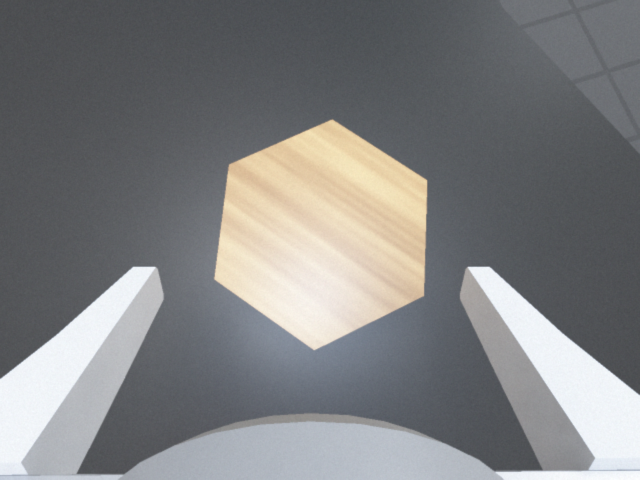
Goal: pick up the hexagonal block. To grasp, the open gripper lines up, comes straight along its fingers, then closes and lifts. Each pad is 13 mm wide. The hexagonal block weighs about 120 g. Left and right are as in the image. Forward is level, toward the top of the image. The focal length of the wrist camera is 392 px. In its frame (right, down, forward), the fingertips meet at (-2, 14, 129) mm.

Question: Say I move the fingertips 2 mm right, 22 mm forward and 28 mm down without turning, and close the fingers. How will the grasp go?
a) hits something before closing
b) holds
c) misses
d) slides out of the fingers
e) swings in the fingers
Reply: b

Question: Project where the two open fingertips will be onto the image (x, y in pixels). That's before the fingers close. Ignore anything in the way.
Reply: (195, 233) and (437, 233)

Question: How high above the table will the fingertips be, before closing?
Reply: 26 mm

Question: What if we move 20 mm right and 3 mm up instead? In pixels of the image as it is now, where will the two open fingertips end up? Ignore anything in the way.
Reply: (220, 281) and (529, 280)

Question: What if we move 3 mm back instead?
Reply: (160, 290) and (463, 290)
